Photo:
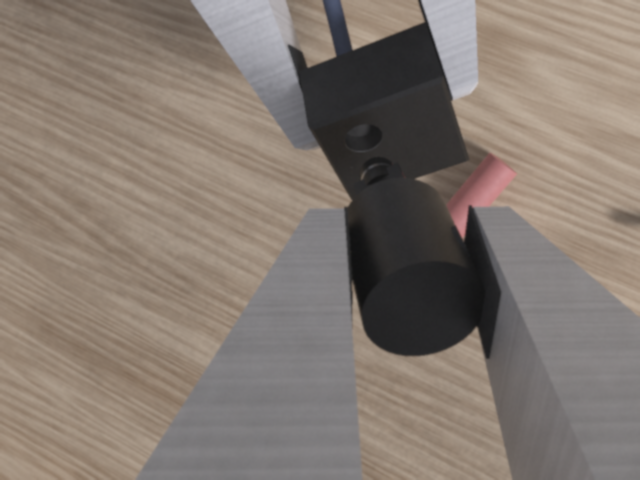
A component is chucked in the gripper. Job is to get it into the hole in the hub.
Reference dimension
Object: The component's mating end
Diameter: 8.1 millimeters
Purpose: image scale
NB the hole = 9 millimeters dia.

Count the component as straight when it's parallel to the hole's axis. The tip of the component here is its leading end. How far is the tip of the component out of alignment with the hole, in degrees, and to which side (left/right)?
3 degrees, left
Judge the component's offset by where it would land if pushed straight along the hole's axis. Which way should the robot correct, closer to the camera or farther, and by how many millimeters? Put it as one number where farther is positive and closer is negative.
+1.0 mm
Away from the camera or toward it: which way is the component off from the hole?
toward
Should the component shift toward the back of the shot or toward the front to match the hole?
Toward the back
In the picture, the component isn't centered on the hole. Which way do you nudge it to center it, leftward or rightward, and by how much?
Leftward, 1.2 mm
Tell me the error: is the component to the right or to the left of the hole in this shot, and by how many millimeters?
To the right, 1.2 millimeters
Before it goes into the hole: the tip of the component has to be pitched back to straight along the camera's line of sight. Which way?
Toward the lens
